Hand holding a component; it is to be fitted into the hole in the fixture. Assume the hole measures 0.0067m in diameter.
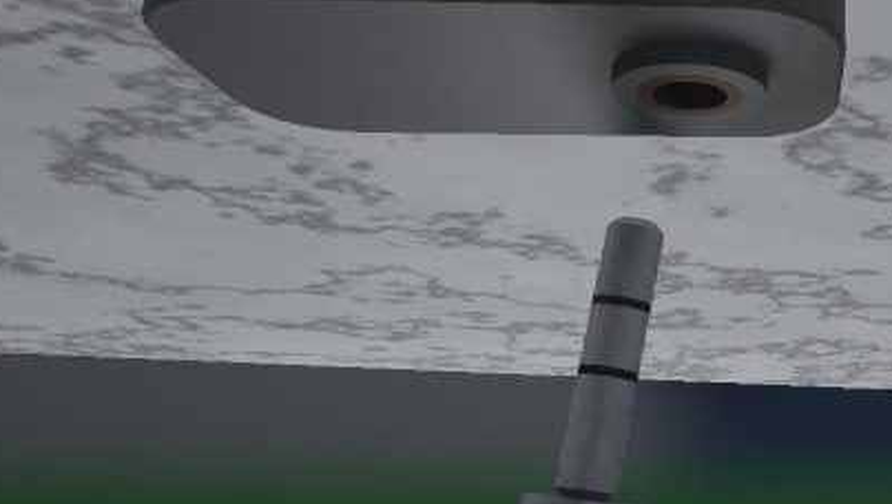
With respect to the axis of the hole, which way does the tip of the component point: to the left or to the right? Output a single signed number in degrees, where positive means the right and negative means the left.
8
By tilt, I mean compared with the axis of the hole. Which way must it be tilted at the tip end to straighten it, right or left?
left
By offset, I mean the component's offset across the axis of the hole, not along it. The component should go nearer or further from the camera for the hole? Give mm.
Nearer, 28.7 mm.
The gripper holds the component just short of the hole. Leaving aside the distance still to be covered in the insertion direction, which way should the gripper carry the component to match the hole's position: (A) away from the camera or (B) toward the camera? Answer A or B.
B
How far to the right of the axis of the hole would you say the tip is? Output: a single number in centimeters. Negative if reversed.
-0.45
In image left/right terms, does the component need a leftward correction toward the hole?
No
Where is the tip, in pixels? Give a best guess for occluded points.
[637, 222]
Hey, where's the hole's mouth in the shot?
[689, 95]
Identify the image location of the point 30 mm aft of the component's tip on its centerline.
[583, 499]
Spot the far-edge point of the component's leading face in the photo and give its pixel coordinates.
[637, 227]
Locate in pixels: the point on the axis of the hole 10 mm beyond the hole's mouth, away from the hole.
[685, 203]
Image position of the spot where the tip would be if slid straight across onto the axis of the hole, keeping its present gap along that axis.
[688, 137]
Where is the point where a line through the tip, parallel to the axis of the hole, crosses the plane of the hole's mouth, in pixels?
[639, 188]
